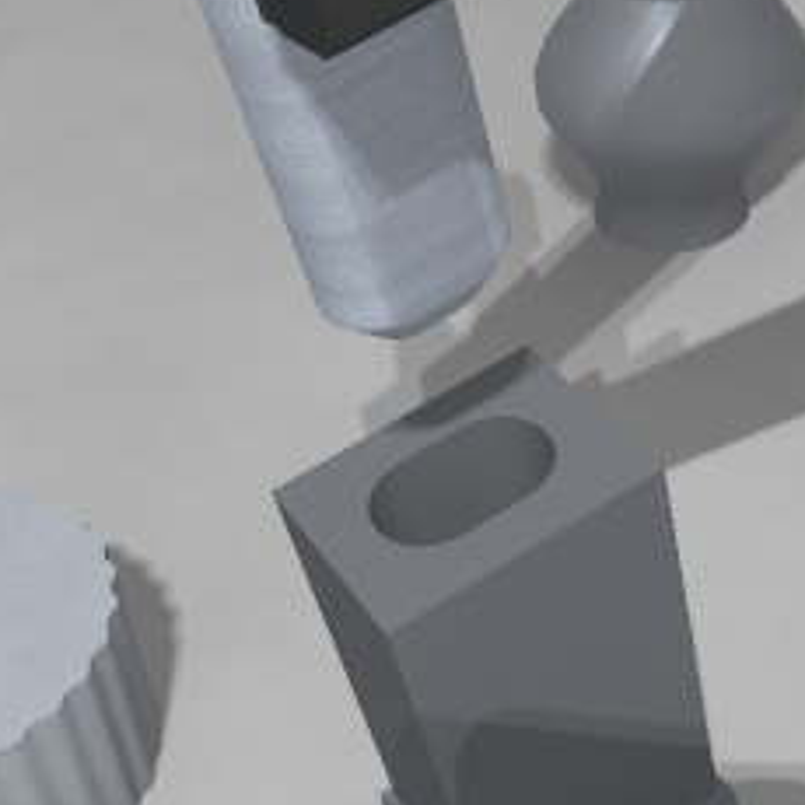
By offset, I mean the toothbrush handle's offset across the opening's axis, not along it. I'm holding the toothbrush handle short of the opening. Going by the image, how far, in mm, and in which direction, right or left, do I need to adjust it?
1.2 mm, left

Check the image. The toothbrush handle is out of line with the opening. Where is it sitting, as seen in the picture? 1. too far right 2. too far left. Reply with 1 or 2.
1

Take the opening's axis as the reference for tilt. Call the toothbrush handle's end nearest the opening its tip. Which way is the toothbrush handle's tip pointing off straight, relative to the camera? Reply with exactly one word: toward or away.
away

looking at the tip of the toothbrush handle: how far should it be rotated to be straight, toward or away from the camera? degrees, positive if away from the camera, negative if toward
-3.4°

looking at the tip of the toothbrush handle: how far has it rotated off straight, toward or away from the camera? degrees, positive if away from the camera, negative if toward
+3.4°

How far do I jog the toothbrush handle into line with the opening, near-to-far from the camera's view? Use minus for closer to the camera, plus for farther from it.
+1.1 mm

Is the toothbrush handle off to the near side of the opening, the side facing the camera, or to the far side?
near

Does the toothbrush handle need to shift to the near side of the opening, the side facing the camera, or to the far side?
far
